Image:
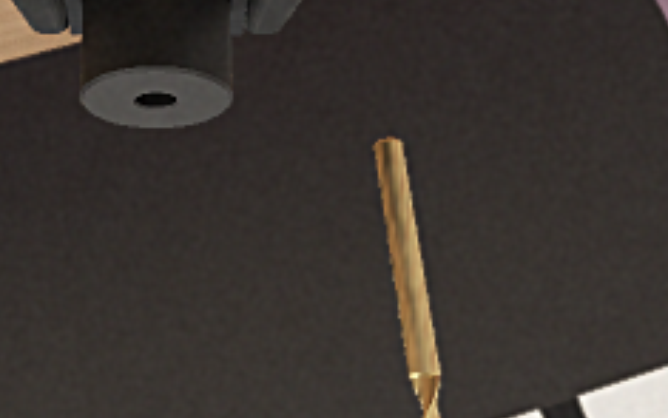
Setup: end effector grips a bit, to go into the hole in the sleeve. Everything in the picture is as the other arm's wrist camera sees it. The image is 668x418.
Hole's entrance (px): (156, 101)
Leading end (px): (387, 142)
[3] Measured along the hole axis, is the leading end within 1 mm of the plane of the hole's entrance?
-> Yes
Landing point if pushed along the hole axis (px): (387, 138)
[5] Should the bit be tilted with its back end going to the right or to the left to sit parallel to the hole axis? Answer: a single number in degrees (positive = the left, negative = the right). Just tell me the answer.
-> +3
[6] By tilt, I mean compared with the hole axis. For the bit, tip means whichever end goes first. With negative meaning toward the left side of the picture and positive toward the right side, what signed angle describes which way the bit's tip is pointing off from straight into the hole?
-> -3°
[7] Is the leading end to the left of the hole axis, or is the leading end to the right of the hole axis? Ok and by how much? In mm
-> 25.4 mm right
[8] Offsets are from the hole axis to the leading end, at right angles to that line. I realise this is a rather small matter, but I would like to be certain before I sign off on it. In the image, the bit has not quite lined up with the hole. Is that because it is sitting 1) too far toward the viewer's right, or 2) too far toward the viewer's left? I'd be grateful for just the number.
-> 1
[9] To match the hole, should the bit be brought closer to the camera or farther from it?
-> Closer
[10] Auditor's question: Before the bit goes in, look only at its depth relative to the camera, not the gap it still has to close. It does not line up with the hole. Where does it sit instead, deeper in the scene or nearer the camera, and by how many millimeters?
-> Deeper in the scene, 14.7 mm
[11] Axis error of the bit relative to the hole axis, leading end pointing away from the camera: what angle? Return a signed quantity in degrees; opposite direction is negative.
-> -1
